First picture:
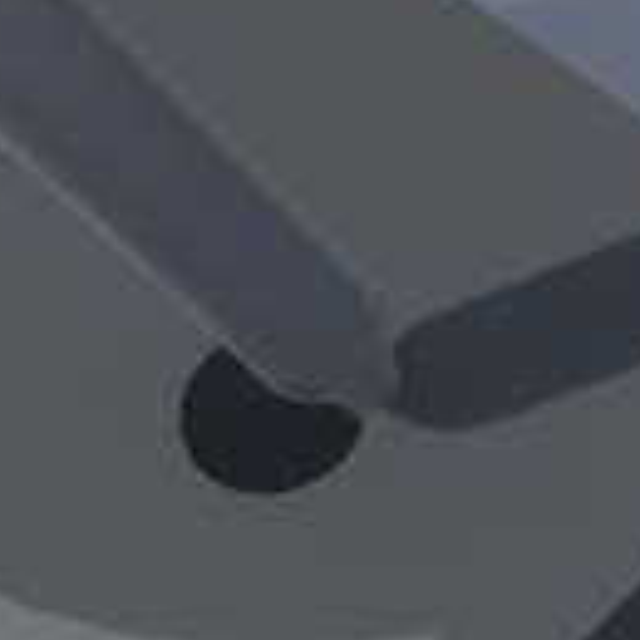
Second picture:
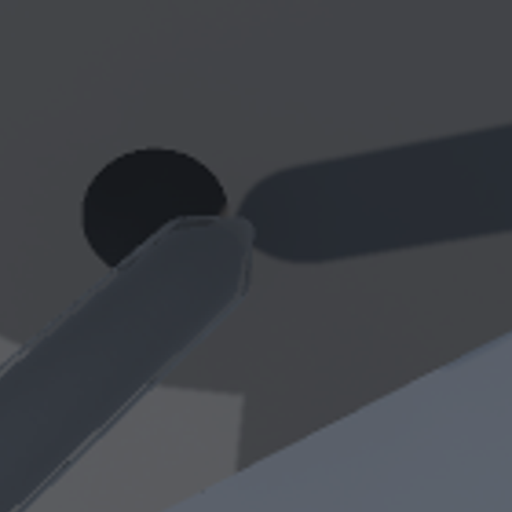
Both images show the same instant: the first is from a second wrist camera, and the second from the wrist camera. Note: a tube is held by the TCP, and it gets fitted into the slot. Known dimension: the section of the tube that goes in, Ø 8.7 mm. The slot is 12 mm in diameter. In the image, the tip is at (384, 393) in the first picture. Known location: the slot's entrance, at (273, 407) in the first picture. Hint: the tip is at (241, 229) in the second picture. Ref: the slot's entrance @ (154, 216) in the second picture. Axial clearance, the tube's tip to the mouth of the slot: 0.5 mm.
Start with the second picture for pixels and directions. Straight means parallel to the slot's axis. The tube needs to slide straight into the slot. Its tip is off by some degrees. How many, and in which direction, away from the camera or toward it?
2 degrees, toward the camera.
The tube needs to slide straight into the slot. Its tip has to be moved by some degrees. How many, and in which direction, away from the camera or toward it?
2 degrees, away from the camera.
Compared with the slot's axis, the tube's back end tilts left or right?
Left
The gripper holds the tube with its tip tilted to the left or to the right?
The tip is tilted to the right.
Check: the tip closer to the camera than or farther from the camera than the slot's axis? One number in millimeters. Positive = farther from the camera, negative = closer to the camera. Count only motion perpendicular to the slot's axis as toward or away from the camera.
-0.4
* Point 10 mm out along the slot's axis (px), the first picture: (242, 316)
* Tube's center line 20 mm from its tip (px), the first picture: (213, 231)
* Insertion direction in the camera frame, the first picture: [0.19, 0.72, 0.67]
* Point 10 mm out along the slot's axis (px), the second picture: (139, 271)
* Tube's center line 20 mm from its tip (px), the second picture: (126, 333)
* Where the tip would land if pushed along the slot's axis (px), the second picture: (241, 226)
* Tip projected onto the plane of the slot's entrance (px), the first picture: (385, 397)
